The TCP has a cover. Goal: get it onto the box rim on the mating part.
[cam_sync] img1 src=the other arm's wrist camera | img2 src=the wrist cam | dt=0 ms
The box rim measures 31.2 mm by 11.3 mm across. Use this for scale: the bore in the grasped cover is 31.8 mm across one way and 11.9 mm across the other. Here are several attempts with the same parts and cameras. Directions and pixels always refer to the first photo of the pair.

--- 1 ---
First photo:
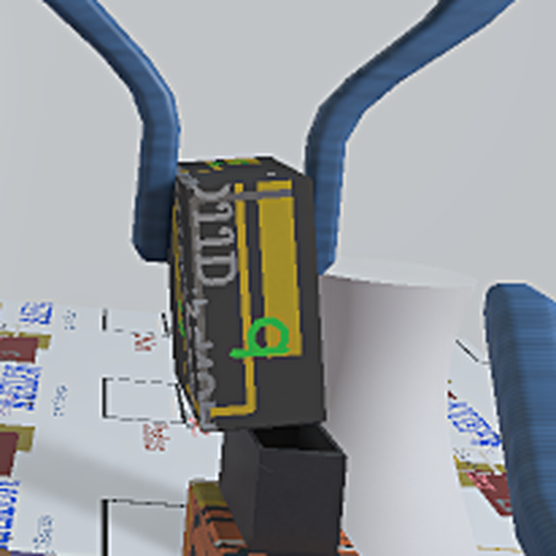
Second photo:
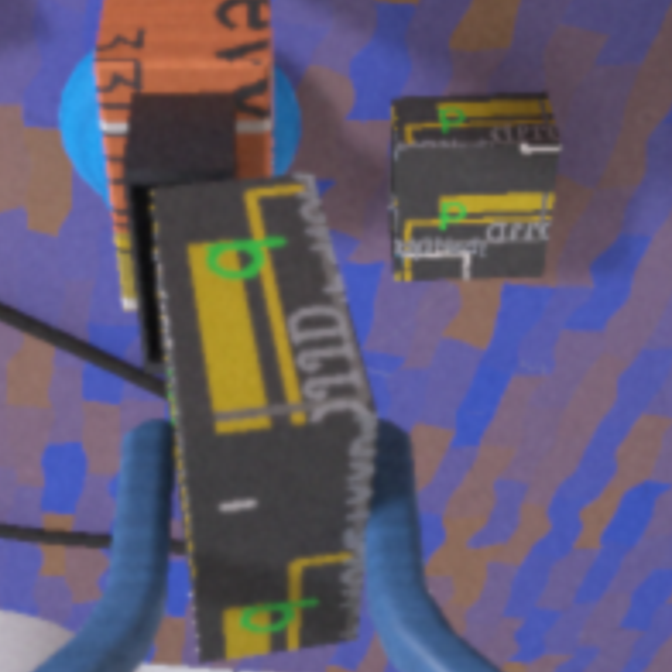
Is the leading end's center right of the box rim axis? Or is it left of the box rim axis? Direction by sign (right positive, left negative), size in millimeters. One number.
-5
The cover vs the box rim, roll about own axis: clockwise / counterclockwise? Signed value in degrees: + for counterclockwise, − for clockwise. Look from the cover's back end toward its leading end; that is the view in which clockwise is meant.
-1
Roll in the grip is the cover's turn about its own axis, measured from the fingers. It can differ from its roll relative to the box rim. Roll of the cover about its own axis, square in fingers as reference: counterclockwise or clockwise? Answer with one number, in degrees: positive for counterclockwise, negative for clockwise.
0
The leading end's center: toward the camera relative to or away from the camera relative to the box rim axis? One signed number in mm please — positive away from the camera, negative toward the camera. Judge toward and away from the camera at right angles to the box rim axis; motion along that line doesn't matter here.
0
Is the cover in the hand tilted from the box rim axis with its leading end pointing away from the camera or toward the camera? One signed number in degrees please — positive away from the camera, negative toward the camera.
1
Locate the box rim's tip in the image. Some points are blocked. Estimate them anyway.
(283, 424)
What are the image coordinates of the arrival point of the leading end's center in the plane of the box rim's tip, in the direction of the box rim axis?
(242, 420)

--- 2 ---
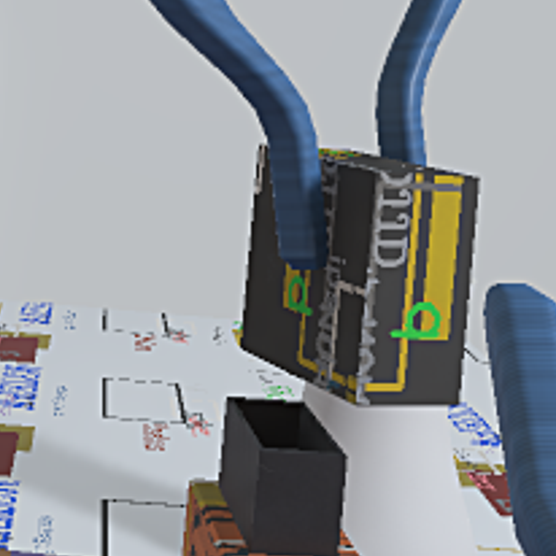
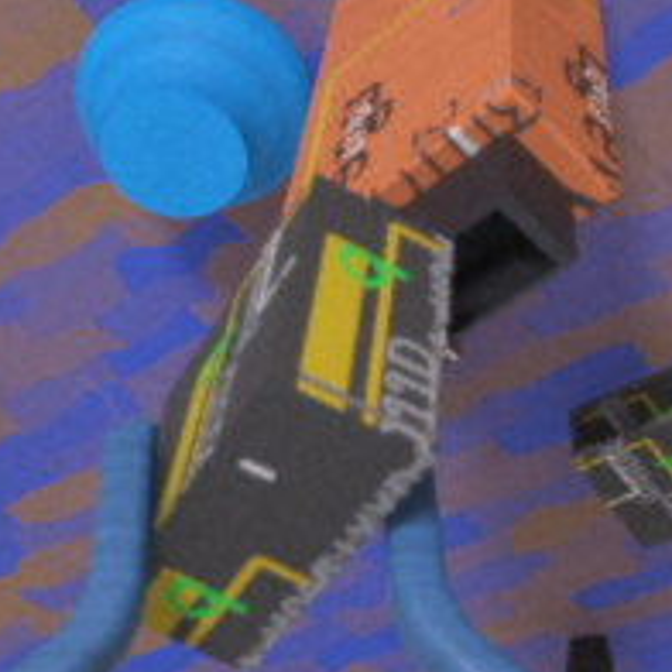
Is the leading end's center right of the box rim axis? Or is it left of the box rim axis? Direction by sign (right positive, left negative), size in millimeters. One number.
8
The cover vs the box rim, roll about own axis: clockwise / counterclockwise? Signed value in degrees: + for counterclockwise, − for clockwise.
17
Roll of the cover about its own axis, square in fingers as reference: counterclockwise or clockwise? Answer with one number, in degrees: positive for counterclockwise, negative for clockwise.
-27
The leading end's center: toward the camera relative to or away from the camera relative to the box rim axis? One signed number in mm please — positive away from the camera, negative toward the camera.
11
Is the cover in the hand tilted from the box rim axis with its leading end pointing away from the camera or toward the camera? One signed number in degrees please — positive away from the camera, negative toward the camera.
0
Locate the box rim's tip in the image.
(283, 424)
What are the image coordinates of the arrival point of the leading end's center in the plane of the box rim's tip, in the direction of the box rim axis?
(340, 413)

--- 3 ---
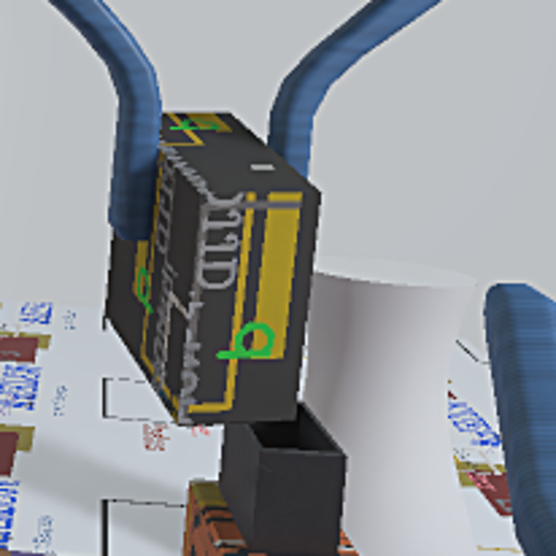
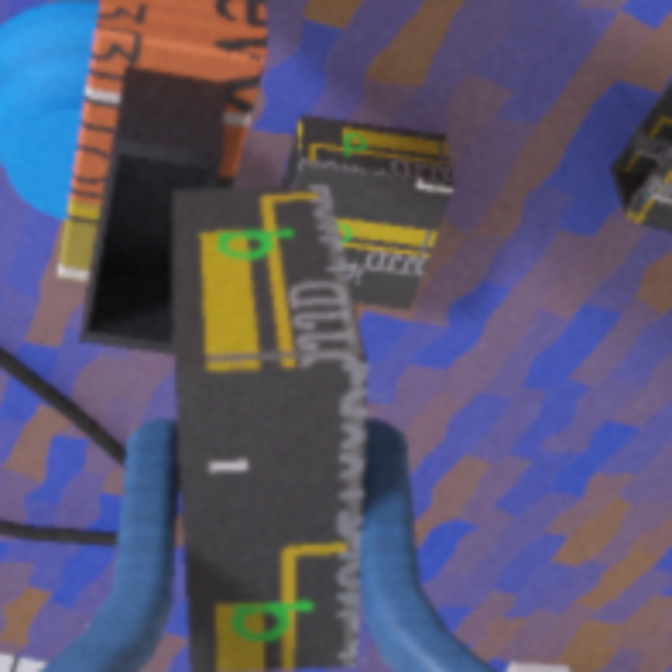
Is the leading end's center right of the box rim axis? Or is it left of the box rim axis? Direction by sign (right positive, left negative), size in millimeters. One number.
-13
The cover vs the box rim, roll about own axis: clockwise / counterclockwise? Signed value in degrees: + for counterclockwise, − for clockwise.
12
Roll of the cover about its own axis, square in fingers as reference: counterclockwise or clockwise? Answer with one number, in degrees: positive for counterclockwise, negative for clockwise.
0
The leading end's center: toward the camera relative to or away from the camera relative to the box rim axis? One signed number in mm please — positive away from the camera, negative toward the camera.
0
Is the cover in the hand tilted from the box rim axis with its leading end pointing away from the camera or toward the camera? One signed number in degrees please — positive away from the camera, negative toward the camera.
12
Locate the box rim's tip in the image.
(283, 424)
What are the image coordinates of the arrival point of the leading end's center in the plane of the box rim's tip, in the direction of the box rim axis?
(189, 414)

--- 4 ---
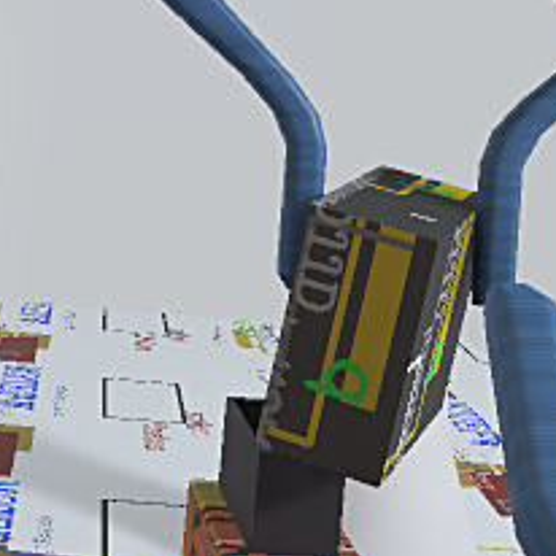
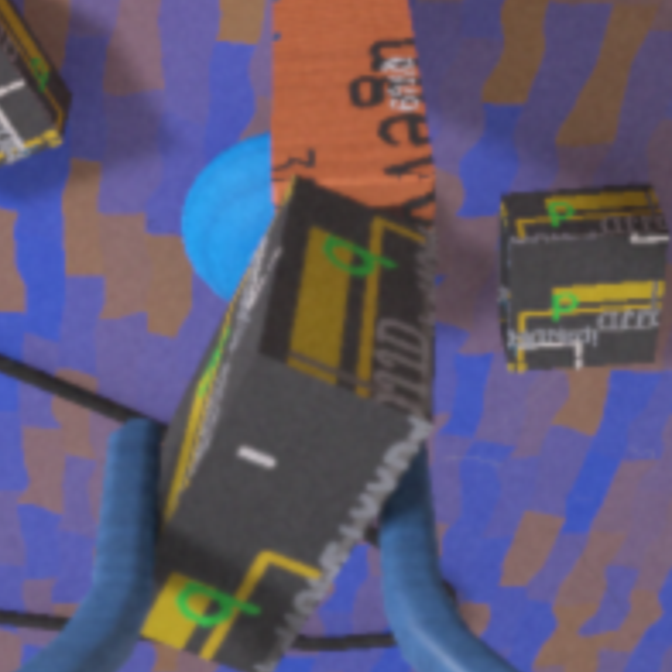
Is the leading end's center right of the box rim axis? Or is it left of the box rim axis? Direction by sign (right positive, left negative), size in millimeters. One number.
9
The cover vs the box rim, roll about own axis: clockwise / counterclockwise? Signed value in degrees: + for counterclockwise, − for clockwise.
-26
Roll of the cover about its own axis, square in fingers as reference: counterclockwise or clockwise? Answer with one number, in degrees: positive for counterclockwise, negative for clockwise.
-23
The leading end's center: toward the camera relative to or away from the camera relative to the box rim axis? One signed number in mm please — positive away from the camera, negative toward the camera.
-10
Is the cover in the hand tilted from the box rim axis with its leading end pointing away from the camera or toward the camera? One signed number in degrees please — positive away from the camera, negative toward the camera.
7
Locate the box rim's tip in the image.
(283, 424)
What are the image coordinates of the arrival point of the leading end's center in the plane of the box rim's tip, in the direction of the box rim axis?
(351, 449)
